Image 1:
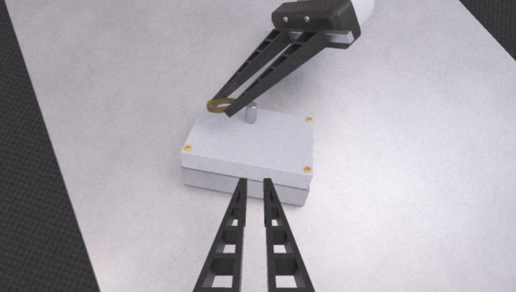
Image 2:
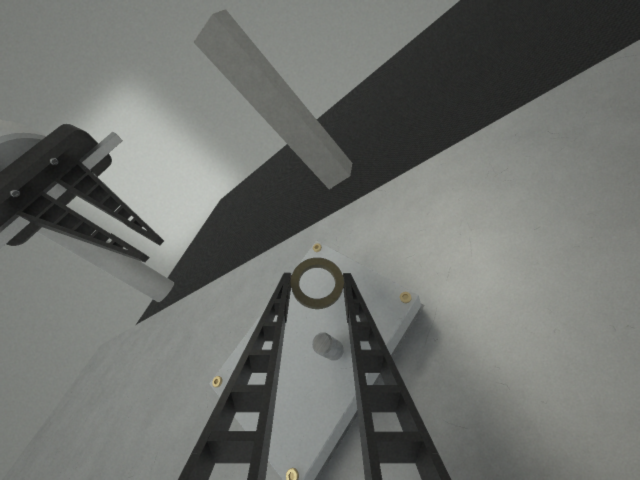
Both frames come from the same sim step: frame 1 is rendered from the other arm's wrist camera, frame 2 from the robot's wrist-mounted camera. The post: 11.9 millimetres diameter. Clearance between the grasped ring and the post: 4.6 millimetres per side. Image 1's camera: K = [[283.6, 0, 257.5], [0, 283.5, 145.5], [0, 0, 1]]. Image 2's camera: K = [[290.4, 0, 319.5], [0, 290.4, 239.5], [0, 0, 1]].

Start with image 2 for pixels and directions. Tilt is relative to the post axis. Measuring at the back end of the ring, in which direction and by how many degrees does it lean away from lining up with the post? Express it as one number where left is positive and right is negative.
-21.1°
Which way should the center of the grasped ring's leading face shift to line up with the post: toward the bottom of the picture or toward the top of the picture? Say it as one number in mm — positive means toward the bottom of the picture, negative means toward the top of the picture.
32
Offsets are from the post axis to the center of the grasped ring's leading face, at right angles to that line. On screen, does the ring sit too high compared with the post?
Yes
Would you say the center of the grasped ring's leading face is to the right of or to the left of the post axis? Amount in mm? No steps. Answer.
Left, 1 mm
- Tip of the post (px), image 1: [252, 103]
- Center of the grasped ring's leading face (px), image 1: [223, 107]
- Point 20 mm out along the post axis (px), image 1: [253, 87]
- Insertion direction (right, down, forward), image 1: [-0.10, 0.70, 0.70]
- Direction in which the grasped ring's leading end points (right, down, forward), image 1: [0.09, 0.89, 0.45]
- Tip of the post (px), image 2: [321, 343]
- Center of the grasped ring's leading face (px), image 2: [317, 284]
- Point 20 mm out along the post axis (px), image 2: [307, 334]
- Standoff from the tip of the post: 6 mm
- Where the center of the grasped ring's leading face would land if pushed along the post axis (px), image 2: [320, 287]
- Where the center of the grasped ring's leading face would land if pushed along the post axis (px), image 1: [223, 112]
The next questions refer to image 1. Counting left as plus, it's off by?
28 mm
